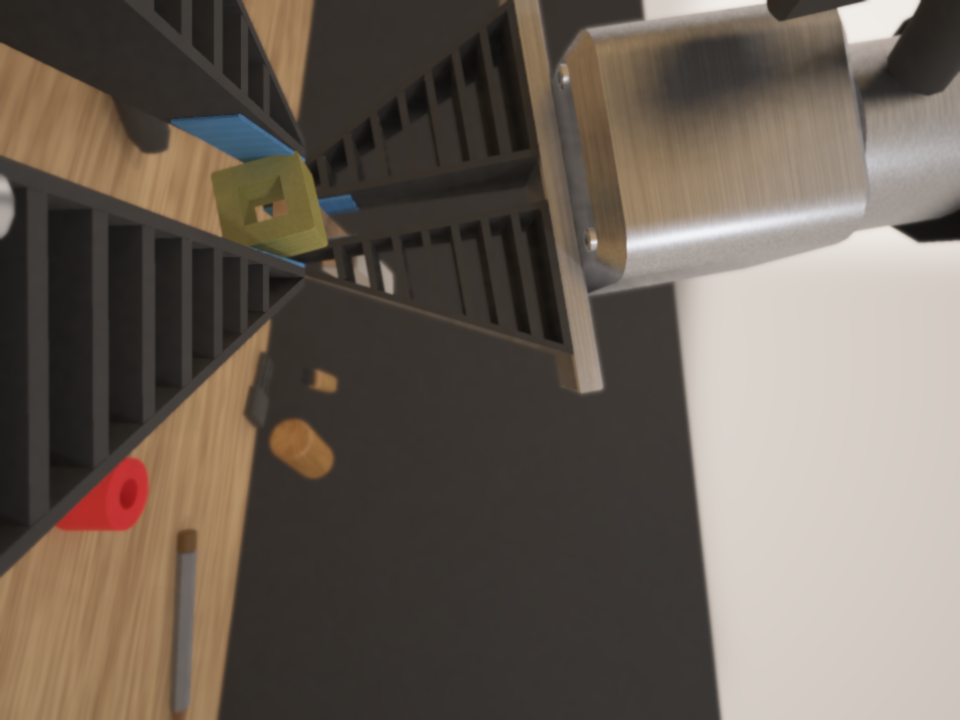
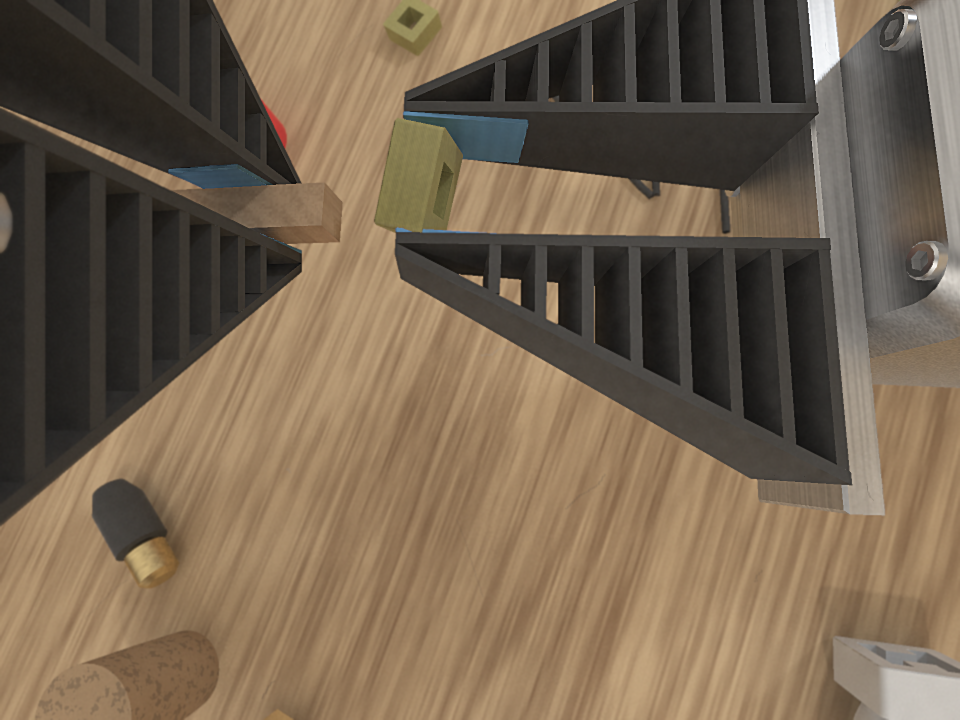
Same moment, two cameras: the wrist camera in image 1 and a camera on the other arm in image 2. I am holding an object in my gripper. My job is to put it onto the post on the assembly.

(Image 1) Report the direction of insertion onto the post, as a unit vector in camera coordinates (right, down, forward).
[-0.04, -0.02, 1.00]
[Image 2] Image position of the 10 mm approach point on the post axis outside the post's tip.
(388, 211)
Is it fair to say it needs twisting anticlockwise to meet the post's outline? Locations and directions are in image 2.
No
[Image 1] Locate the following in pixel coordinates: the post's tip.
(290, 212)
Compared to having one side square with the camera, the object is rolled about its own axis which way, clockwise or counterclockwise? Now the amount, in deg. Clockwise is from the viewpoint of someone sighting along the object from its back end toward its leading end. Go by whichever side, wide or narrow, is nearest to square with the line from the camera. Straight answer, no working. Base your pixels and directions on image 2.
clockwise, 8°
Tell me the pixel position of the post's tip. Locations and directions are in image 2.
(332, 213)
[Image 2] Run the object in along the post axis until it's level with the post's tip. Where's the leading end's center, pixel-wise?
(331, 185)
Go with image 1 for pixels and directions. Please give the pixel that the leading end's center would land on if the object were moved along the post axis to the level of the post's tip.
(297, 233)
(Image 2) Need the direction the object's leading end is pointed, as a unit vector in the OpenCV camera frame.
[-0.96, -0.25, 0.12]
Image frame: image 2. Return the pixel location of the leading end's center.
(399, 182)
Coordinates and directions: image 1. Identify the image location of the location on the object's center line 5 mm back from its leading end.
(268, 207)
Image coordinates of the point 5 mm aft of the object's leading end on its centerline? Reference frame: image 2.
(427, 188)
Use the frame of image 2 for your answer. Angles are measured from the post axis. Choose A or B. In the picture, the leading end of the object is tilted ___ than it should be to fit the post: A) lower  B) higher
B
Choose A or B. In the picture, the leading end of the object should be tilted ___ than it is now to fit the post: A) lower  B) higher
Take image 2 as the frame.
A
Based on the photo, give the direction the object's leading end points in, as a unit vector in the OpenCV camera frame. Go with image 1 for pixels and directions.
[0.04, 0.21, 0.98]
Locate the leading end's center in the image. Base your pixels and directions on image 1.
(279, 220)
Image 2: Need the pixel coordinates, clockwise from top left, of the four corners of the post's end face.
(324, 182), (342, 202), (339, 242), (321, 225)
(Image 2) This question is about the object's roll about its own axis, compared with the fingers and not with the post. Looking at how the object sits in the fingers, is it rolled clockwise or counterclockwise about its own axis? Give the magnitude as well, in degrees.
counterclockwise, 17°
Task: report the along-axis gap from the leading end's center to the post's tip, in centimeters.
1.2 cm
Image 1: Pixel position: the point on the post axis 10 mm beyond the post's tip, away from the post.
(275, 200)
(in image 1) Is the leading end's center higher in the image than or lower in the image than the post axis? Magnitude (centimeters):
lower, 0.4 cm
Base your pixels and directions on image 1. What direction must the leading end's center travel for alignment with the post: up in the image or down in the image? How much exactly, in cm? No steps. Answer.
up, 0.4 cm
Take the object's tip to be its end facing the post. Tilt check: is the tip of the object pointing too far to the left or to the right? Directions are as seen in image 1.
right
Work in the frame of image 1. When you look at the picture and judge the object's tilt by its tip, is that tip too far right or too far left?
The tip is too far right.
